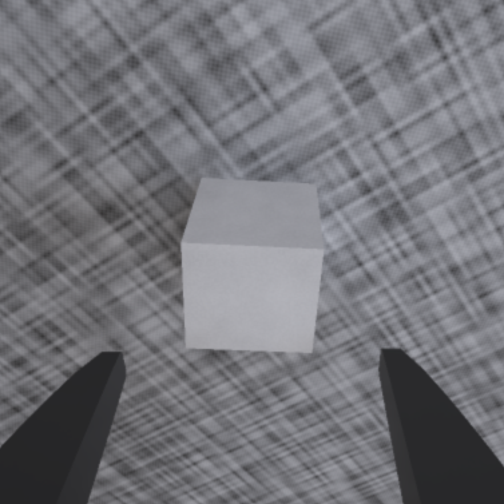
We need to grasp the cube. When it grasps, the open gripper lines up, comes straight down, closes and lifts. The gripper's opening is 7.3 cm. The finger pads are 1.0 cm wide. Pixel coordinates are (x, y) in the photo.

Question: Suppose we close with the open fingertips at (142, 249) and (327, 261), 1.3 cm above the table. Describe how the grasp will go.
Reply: It's held firmly, and lifts cleanly.
